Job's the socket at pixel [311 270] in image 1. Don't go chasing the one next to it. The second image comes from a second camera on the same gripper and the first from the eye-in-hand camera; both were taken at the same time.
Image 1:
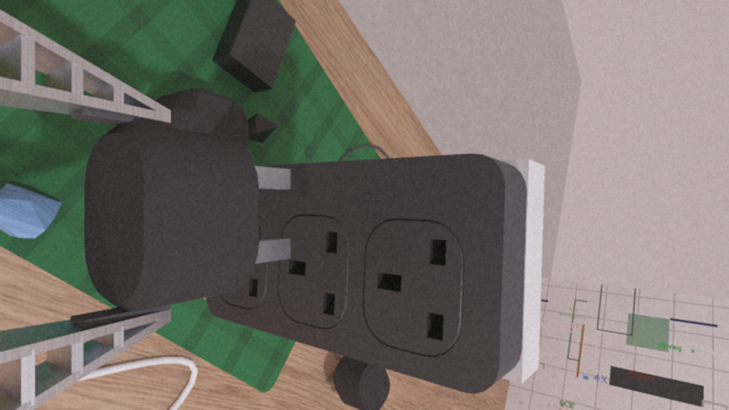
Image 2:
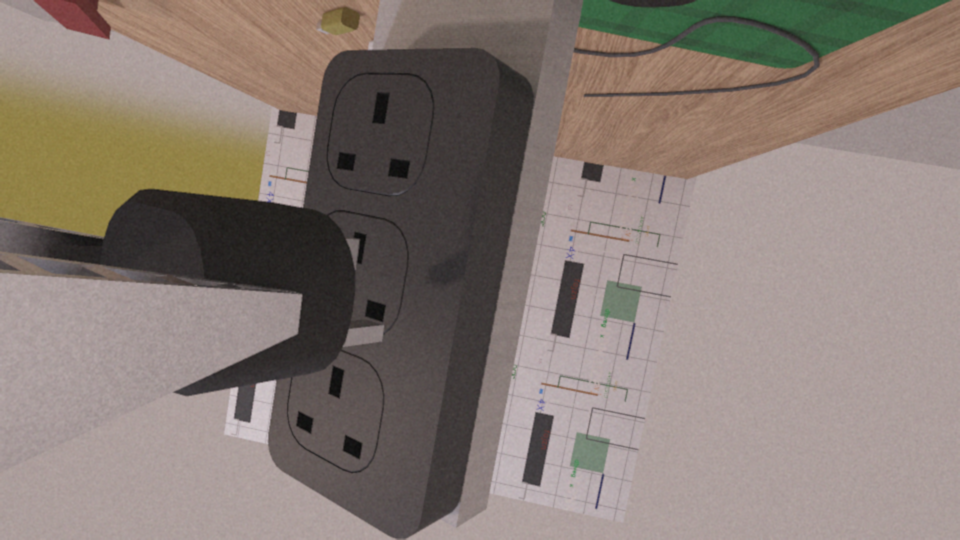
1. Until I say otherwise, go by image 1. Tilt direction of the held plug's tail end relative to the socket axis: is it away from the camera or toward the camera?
toward

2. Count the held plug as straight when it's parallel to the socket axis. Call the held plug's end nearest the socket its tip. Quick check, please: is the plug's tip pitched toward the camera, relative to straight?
No

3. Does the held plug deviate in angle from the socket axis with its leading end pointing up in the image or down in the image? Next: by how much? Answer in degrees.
up, 3°

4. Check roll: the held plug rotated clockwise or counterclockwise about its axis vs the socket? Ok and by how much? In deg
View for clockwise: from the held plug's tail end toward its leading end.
counterclockwise, 1°

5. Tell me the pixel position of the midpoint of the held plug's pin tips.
[267, 213]

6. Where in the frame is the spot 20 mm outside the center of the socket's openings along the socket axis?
[268, 274]

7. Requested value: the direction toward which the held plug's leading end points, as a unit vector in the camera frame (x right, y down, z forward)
[0.58, 0.00, 0.82]

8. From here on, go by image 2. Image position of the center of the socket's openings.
[354, 272]

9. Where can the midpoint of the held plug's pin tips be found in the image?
[349, 283]

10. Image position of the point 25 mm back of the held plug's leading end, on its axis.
[261, 285]

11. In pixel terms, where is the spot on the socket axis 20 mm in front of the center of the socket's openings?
[301, 270]

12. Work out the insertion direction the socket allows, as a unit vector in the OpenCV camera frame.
[0.54, 0.03, 0.84]

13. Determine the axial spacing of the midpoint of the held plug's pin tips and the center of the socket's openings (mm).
21.4 mm

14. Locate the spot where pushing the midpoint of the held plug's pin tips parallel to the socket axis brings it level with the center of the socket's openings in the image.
[404, 283]

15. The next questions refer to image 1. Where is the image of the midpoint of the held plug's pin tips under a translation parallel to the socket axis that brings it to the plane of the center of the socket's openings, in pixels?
[312, 215]

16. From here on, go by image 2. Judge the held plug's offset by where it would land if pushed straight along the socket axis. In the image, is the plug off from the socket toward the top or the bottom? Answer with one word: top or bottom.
bottom

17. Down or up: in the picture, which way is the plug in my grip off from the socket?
down
